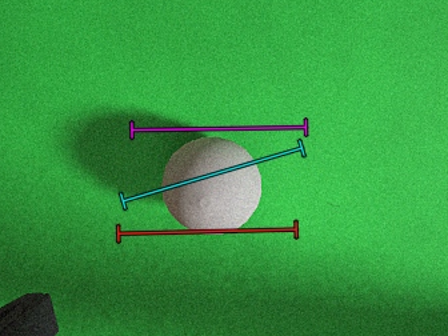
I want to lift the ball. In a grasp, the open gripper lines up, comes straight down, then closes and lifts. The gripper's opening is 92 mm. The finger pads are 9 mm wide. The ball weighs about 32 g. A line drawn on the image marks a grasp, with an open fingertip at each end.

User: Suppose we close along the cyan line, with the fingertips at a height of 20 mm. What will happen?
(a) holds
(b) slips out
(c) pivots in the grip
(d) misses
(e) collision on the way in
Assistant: a
